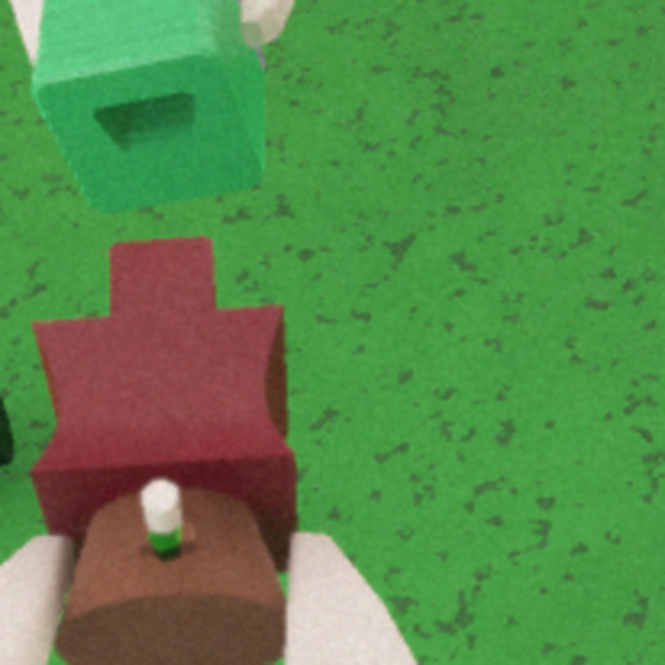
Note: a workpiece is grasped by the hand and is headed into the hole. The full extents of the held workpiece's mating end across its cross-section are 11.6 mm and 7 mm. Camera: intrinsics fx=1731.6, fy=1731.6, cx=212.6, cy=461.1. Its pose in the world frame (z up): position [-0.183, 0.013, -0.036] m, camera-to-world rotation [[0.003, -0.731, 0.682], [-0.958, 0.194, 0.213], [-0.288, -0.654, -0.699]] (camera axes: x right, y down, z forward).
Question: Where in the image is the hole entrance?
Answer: [150, 123]
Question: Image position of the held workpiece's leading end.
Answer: [162, 257]
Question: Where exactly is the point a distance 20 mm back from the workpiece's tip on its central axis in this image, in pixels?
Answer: [168, 408]
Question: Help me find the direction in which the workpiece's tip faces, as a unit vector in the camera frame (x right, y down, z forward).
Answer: [-0.04, -0.86, 0.50]
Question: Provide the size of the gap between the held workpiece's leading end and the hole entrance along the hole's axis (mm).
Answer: 21.0
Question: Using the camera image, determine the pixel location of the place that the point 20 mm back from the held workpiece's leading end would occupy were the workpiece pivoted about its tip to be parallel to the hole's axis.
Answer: [154, 403]
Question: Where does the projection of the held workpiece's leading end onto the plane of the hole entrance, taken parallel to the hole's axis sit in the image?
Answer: [170, 120]
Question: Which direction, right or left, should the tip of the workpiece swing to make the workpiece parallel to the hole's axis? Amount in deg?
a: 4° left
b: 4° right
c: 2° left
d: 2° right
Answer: b
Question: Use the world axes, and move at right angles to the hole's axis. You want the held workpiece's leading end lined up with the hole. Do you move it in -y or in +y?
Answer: +y
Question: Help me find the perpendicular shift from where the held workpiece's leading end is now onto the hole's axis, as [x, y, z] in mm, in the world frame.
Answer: [0.1, 2.5, 0.2]
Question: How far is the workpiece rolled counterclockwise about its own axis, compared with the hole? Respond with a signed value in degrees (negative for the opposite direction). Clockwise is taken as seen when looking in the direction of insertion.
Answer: -13
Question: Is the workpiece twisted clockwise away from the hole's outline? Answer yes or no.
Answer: Yes
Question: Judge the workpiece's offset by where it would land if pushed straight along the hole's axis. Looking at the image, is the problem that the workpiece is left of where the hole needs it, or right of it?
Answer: It's right of it.
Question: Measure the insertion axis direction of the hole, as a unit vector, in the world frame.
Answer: [0.99, -0.07, 0.16]
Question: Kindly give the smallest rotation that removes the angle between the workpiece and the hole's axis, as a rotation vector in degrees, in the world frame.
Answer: [1, 4, -3]
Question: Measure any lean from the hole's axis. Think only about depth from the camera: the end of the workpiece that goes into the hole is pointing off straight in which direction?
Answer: Toward the camera
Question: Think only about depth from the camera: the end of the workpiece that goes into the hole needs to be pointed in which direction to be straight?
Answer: Away from the camera
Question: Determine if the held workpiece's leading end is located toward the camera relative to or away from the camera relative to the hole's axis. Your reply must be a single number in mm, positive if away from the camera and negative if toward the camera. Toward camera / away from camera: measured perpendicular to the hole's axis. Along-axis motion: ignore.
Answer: -0.7
